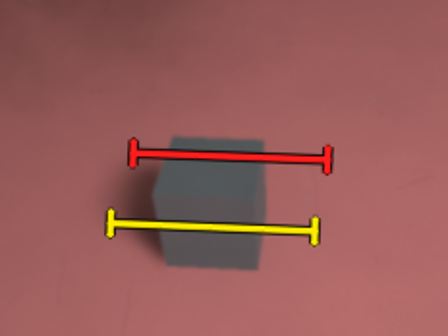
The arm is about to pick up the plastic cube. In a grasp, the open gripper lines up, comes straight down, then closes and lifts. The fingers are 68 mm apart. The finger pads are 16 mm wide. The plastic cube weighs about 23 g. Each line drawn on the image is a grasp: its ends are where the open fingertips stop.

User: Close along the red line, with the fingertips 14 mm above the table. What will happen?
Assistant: The fingers miss it, and close on air.
